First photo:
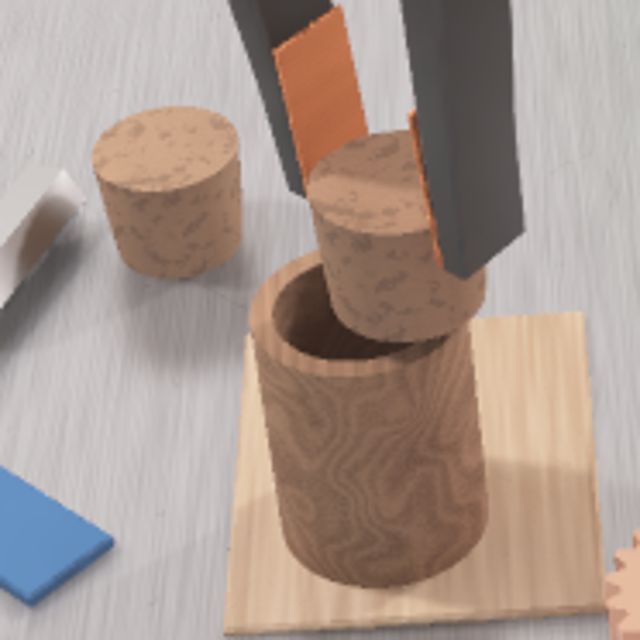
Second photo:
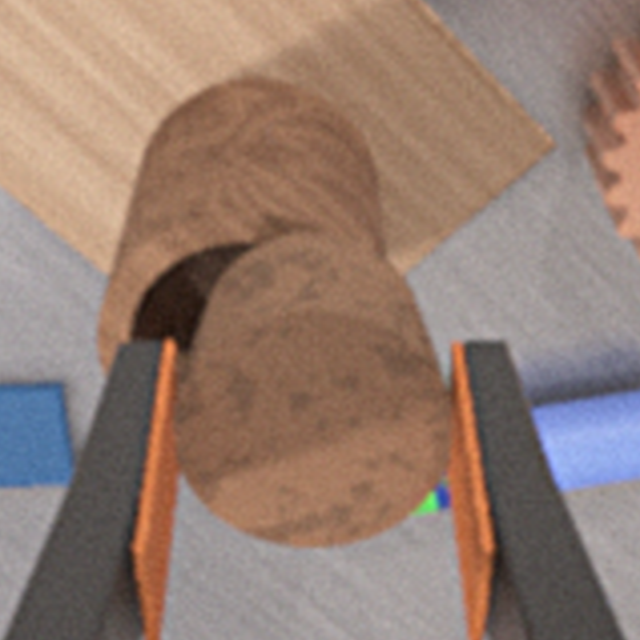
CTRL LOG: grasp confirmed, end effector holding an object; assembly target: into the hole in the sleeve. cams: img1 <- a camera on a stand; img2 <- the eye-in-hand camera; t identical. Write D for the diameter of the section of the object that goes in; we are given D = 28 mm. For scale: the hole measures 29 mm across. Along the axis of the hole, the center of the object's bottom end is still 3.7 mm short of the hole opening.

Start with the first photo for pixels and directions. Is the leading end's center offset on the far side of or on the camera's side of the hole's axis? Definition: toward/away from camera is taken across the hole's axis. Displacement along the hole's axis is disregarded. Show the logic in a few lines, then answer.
The first photo: leading end at (408, 294), hole at (357, 306)
The second photo: leading end at (313, 330), hole at (247, 347)
Let g be the gap along the axis, d the offset away from the first photo's camera, and s the offset to the right in the first photo
s ≈ 8.7 mm
In the first photo it looks 0.9 mm out along the axis: 0.79 g + 0.61 d - 0.01 s = 0.9
In the second photo it looks -2.6 mm out along the axis: 0.51 g - 0.5 d - 0.7 s = -2.6
Solving: g = 3.7 mm, d = -3.2 mm
Answer: Camera's side
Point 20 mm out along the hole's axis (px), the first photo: (345, 211)
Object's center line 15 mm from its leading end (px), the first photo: (401, 221)
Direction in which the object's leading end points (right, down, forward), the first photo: [0.10, 0.87, 0.48]
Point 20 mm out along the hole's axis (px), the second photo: (240, 438)
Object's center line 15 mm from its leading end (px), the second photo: (313, 395)
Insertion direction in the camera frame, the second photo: [-0.03, -0.52, 0.85]
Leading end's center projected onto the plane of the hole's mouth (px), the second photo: (313, 315)
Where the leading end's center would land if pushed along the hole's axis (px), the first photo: (410, 312)
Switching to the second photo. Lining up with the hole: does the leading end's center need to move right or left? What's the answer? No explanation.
Left
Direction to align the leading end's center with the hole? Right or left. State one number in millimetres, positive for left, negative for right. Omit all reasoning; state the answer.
7.9
